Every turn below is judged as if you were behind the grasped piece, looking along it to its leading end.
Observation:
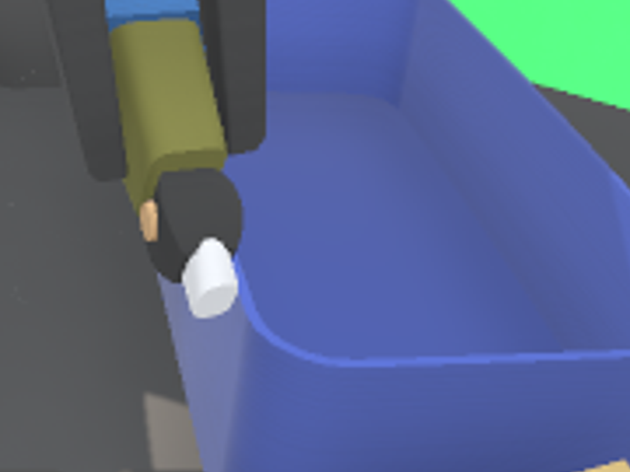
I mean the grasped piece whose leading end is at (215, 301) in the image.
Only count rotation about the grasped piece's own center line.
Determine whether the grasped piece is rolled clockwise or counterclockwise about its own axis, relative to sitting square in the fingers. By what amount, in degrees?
counterclockwise, 8.9°
